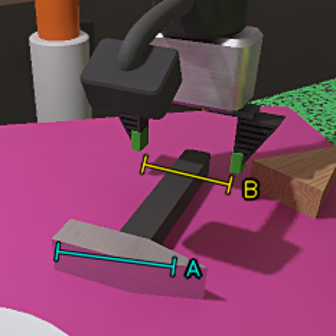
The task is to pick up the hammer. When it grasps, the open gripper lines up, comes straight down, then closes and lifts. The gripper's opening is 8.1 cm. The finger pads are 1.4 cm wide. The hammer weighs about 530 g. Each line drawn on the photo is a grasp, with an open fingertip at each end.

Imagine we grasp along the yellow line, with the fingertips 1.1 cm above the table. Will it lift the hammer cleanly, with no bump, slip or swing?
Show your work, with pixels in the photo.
Open fingertips: (144, 164) and (229, 184)
Way in: clear.
The fingers overlap it by 0.9 cm from their tips.
Width at the pads: 2.5 cm
Once gripped, the pads press on it head-on.
Weight: about 530 g
Center of mass: (121, 253), 13.2 cm horizontally from the middle of where it's gripped
That's more twist than the pads can resist.
Answer: No
